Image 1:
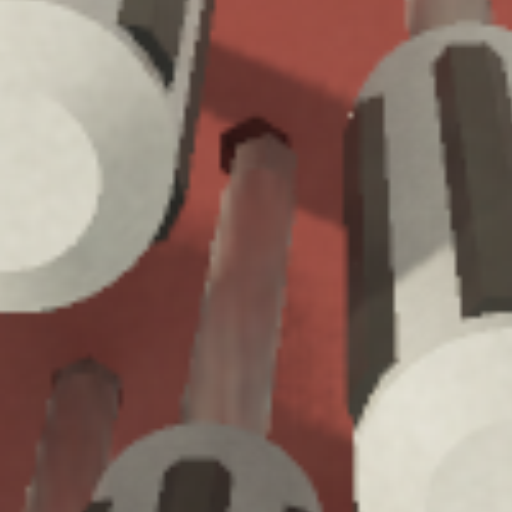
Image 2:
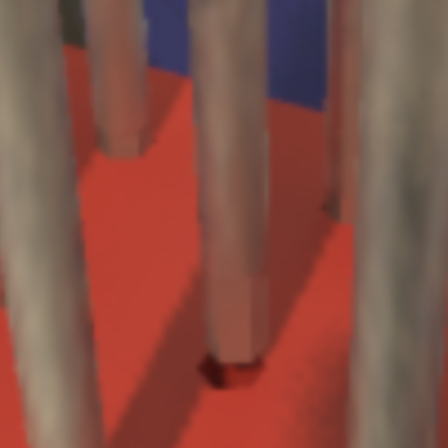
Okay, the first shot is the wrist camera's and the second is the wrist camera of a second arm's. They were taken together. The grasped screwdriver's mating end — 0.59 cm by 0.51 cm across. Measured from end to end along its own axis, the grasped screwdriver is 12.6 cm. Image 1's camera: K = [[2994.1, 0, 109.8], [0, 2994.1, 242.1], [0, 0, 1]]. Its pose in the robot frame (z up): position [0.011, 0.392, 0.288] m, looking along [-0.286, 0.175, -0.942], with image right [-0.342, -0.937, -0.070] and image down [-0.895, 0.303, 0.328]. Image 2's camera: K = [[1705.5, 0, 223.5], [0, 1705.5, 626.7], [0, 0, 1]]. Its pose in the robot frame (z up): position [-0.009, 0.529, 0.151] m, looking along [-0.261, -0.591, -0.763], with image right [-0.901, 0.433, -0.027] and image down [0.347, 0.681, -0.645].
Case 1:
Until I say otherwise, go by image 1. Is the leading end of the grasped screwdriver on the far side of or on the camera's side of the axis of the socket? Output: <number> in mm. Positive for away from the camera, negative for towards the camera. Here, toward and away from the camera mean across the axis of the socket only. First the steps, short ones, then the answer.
Image 1: tip at (264, 165), socket at (254, 152)
Image 2: tip at (236, 345), socket at (231, 367)
Let g be the gap along the axis, d the offset away from image 1's camera, and s the offset to the right in image 1
s ≈ 1.0 mm
In image 1 it looks 1.0 mm out along the axis: 0.3 g + 0.95 d - 0.01 s = 1.0
In image 2 it looks 1.9 mm out along the axis: 0.75 g + 0.02 d + 0.66 s = 1.9
Solving: g = 1.6 mm, d = 0.5 mm
=> 0.5
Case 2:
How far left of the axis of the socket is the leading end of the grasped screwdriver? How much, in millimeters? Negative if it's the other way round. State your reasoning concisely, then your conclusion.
Tip at (264, 165), socket at (254, 152)
Gap along the axis ≈ 1.7 mm
Pushed straight in, it lands at (265, 159)
Its miss has a component of 11.4 px right
Scale that way ≈ 12.01 px/mm
Offset = 11.4 / 12.01 = 0.9 mm
=> -0.9
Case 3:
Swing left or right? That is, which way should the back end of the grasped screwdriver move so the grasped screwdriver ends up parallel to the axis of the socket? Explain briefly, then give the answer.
Tip at (264, 165)
50 mm back along its center line: (228, 391)
If it were straight, that would be at (249, 391)
The difference has a component of 20.4 px left
At about 14.91 px/mm, that's 20.4 / 14.91 = 1.4 mm
Its back end leans asin(1.4 / 50) = 2° that way, so its tip points right
=> Right
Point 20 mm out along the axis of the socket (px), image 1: (247, 230)
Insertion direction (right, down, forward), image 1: [0.07, -0.33, 0.94]
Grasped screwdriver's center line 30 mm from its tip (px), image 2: (228, 48)
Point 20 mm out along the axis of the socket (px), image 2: (225, 179)
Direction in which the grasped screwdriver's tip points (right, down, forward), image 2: [0.02, 0.62, 0.78]
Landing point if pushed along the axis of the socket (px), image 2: (236, 360)
